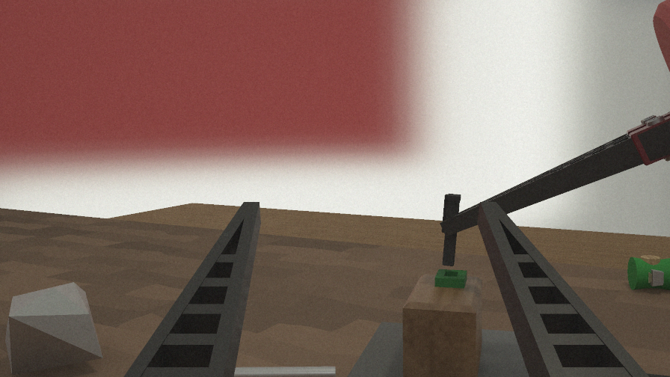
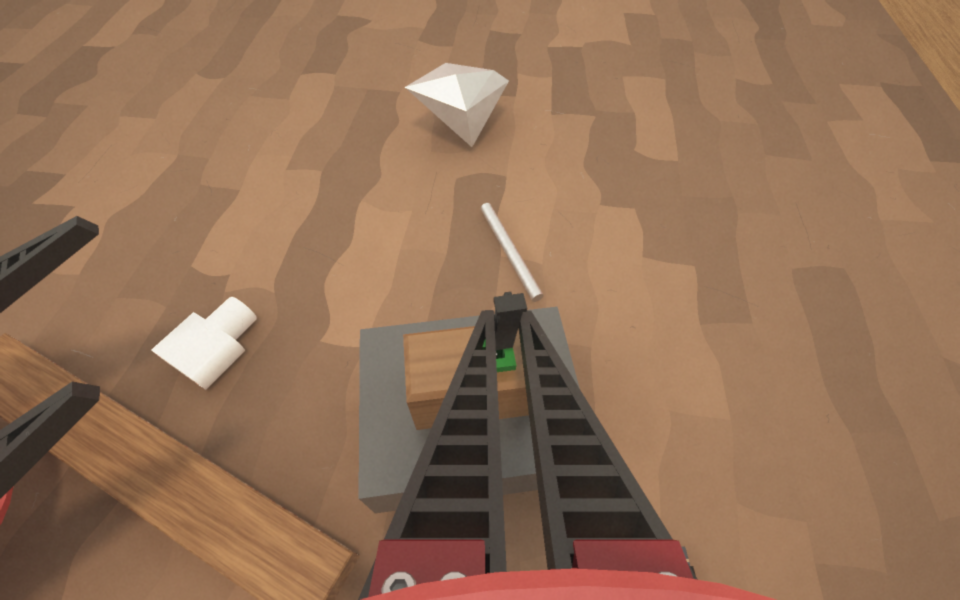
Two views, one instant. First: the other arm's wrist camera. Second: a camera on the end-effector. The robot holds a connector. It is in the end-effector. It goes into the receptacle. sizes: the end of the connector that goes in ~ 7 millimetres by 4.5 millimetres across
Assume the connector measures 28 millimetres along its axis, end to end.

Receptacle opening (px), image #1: (451, 273)
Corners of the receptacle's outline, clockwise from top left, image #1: (445, 271), (458, 271), (456, 276), (443, 275)
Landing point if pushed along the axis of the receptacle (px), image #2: (501, 347)
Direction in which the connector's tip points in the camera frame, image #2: [-0.05, 0.49, 0.87]
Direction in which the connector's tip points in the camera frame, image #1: [-0.07, 0.99, 0.10]
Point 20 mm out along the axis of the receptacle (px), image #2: (494, 321)

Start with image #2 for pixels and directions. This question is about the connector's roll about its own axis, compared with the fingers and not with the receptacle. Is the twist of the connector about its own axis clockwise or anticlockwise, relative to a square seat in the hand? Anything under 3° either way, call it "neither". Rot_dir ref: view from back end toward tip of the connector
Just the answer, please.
Anticlockwise
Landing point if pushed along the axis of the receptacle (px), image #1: (448, 271)

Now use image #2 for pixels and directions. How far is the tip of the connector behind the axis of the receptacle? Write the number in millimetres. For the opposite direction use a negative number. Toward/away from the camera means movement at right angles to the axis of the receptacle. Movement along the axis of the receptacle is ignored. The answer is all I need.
2.0

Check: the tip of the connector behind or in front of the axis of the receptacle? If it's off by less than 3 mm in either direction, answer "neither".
neither
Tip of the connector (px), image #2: (501, 343)
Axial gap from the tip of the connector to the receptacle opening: 3.2 mm
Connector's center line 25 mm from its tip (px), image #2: (509, 307)

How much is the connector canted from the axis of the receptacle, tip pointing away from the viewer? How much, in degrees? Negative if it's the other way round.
4

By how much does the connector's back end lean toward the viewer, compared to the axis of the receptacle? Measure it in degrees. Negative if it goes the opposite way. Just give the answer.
4
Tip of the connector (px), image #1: (448, 264)

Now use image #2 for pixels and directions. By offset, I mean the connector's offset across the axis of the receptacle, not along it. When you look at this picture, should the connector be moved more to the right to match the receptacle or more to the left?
left

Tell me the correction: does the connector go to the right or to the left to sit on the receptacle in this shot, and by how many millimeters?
To the left, 2.6 millimeters
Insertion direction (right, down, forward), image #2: [0.00, 0.55, 0.83]
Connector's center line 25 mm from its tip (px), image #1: (453, 202)
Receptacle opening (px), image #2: (493, 352)
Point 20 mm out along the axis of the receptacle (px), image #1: (451, 224)

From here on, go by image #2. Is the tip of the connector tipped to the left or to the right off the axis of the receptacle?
Left

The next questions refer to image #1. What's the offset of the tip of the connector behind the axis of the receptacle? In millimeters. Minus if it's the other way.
3.0

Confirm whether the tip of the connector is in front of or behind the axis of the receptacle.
Behind
